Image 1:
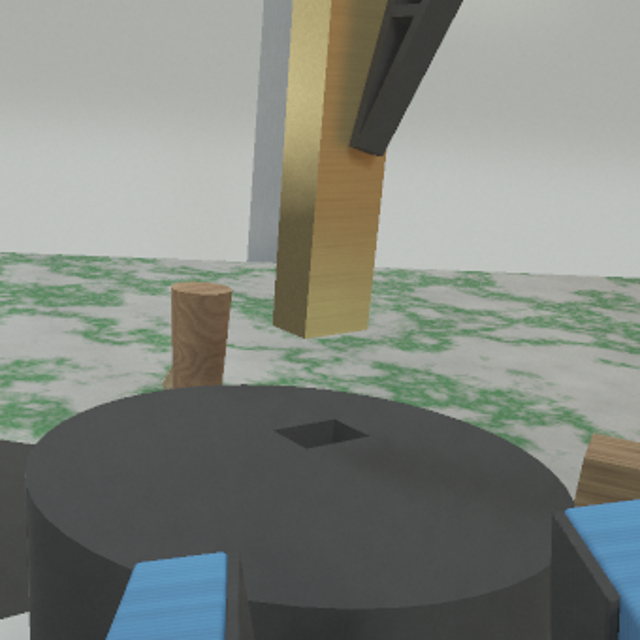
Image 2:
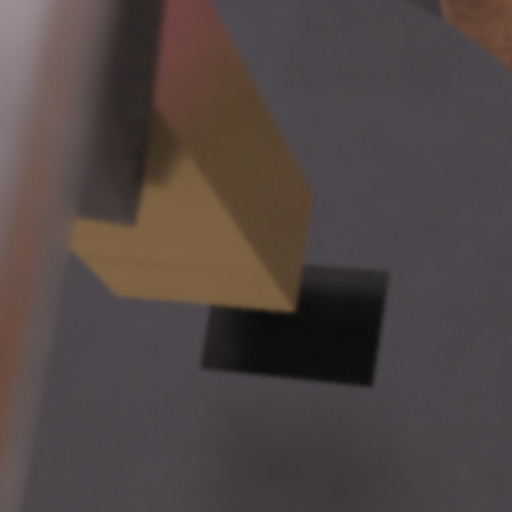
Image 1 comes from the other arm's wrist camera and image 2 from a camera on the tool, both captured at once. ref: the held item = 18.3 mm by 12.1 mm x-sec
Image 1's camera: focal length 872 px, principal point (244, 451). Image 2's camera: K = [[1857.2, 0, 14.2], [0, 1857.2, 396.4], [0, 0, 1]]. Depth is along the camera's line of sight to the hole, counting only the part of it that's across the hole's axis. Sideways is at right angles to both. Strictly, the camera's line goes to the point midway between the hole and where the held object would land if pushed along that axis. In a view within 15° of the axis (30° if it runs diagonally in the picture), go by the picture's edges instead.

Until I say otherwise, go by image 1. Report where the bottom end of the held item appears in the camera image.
(320, 327)
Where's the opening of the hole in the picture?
(321, 433)
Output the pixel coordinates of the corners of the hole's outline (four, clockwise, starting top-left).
(272, 430), (334, 419), (369, 436), (306, 448)
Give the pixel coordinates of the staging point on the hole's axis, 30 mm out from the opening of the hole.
(333, 311)
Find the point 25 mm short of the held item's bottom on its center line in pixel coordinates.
(329, 216)
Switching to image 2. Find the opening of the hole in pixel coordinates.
(293, 320)
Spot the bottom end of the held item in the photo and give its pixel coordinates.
(213, 245)
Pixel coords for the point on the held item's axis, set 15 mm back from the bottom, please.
(177, 196)
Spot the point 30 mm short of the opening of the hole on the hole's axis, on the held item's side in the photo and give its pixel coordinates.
(245, 236)
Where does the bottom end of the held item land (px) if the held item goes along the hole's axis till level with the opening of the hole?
(260, 318)
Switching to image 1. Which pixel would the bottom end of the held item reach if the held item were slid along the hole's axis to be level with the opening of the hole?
(309, 435)
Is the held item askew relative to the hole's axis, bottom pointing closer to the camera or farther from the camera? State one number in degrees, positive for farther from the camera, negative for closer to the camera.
1.4
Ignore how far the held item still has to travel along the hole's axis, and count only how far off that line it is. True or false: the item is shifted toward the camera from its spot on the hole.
True
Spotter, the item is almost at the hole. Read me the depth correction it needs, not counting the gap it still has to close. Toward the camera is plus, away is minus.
-3 mm
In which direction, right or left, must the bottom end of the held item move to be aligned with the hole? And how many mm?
3 mm right
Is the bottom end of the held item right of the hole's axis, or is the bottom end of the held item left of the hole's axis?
Left
